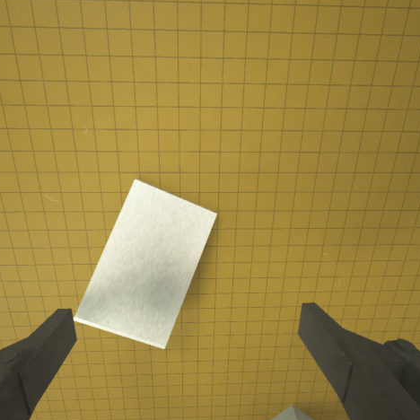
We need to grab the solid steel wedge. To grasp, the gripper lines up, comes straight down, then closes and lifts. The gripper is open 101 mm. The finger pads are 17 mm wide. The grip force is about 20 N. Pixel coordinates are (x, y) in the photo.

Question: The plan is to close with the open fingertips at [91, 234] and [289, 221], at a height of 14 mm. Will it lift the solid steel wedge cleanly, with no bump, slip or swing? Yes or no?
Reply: No
